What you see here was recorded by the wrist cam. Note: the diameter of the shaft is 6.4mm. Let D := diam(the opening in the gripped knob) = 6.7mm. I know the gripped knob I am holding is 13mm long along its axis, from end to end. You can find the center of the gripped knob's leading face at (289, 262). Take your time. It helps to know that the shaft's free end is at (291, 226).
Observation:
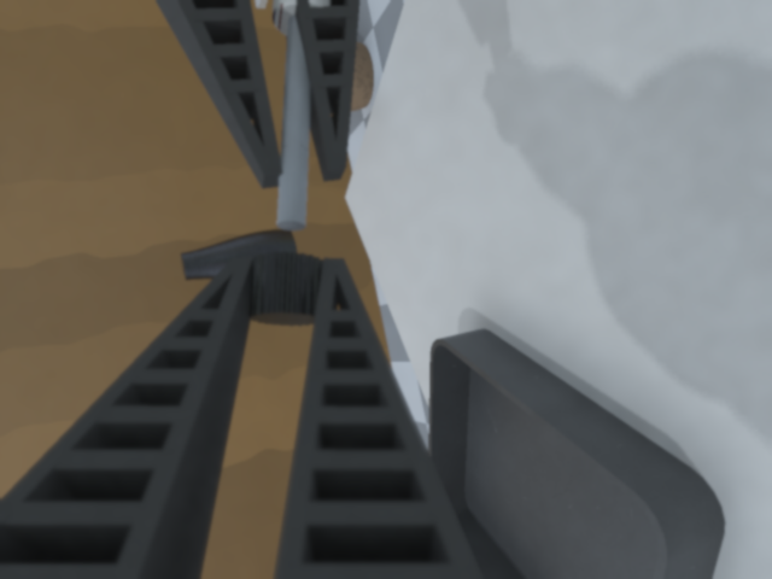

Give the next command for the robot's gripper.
It's lined up and straight, so push it straight on.

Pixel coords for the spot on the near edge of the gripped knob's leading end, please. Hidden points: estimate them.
(289, 252)

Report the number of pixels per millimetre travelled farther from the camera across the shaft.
1.5

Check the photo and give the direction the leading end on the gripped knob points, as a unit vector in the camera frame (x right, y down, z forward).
[0.00, -0.97, 0.23]

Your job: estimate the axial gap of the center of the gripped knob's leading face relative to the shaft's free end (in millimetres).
8

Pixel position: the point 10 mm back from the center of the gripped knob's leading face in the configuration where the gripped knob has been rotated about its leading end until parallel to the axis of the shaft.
(287, 306)

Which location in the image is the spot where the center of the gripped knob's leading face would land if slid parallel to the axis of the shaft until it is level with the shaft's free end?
(291, 226)
